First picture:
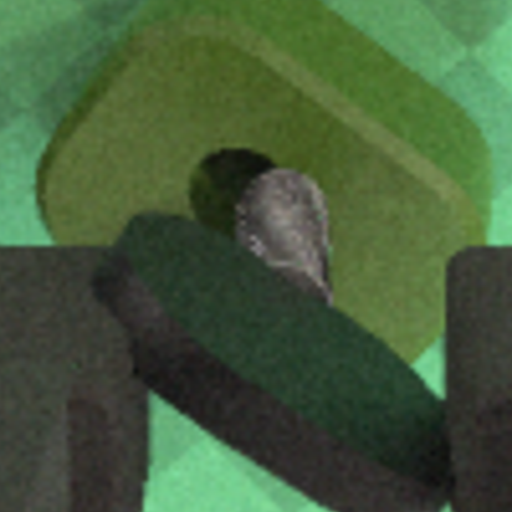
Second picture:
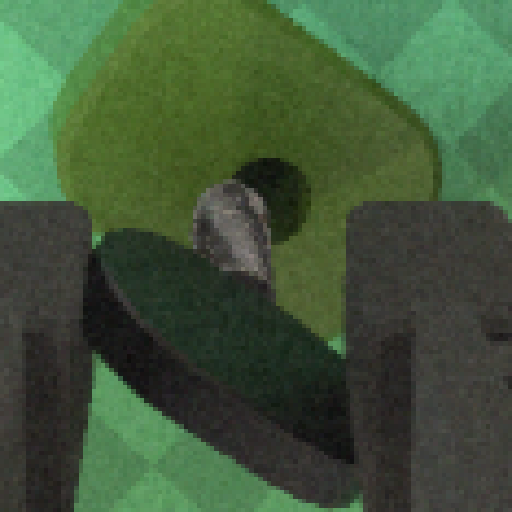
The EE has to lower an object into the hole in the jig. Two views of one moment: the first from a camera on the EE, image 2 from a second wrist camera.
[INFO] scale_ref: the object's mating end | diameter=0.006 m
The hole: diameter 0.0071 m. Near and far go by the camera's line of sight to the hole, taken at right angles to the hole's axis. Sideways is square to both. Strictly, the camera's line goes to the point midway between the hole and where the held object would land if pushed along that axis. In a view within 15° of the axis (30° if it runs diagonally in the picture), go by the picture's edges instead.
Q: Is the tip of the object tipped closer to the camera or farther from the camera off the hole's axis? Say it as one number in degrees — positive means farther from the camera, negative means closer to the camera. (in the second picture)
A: -2
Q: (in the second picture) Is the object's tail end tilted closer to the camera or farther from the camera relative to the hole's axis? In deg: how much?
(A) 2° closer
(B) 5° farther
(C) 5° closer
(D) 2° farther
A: D
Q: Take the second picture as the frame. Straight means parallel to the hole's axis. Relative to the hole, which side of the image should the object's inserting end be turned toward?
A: Left
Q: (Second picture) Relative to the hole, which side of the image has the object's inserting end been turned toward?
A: Right
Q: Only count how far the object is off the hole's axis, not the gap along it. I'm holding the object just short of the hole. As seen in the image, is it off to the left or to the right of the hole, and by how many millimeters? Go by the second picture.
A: To the left, 3.1 mm
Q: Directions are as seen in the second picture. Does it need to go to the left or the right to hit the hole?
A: right
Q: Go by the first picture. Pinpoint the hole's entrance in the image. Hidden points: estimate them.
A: (239, 195)
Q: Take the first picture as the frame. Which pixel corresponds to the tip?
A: (283, 211)
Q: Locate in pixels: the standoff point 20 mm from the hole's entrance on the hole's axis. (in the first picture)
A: (177, 357)
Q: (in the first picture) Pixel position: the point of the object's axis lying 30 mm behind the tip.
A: (279, 432)
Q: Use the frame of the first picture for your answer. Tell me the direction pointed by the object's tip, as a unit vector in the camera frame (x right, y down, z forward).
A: [0.00, -0.15, 0.99]
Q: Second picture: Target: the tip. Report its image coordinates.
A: (230, 216)
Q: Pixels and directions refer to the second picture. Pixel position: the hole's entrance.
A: (267, 201)
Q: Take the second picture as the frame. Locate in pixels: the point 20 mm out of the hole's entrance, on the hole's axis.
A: (320, 282)
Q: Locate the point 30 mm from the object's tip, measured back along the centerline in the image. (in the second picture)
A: (233, 418)
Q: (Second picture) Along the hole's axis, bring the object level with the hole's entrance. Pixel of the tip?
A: (225, 207)
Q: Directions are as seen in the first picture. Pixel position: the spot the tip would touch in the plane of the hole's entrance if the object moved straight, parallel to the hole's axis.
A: (288, 193)
